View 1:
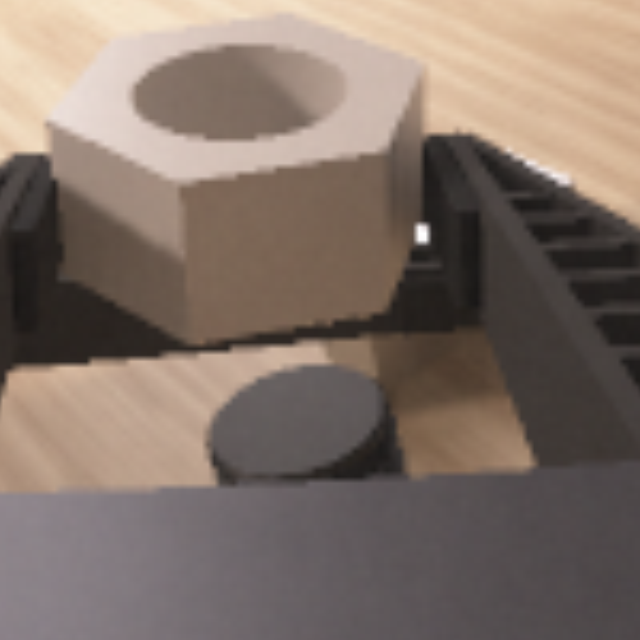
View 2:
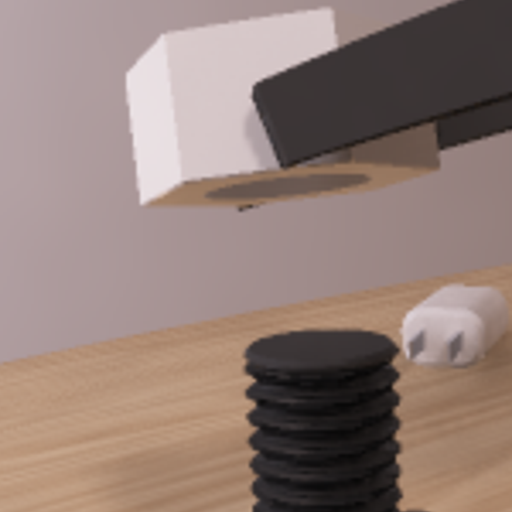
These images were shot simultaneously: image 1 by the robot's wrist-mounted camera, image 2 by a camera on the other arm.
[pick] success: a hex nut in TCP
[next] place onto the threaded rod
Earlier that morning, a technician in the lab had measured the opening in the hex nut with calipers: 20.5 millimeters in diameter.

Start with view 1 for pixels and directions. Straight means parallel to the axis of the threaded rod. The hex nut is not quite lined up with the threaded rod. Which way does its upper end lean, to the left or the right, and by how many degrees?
To the right, 11.2°
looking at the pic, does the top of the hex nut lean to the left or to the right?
right
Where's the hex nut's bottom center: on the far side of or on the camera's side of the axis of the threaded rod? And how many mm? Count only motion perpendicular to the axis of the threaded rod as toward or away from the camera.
2.9 mm to the far side
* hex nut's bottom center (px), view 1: [247, 245]
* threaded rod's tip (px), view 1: [295, 418]
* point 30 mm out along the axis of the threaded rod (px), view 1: [225, 171]
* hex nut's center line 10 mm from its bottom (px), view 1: [242, 155]
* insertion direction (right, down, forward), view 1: [0.25, 0.87, 0.42]
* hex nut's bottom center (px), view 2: [288, 187]
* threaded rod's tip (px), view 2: [320, 343]
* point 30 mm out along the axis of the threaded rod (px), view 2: [304, 101]
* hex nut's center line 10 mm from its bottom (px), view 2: [277, 106]
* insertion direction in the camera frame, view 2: [0.10, 0.94, 0.32]
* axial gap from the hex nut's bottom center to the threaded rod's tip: 19.8 mm
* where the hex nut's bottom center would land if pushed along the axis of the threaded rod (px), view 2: [298, 346]
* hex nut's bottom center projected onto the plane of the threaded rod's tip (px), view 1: [291, 402]
